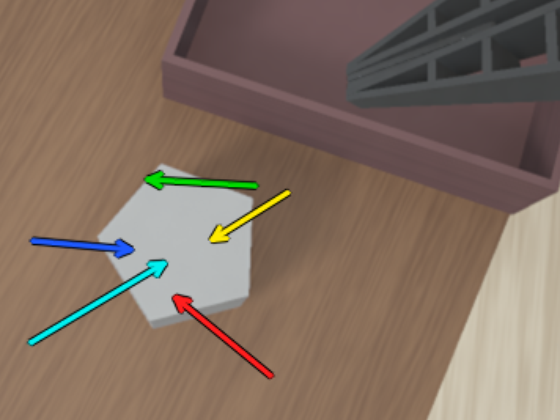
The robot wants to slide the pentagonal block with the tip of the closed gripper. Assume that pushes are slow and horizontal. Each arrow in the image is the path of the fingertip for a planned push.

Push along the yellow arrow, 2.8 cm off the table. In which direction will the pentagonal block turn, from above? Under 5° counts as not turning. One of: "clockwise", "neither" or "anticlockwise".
neither
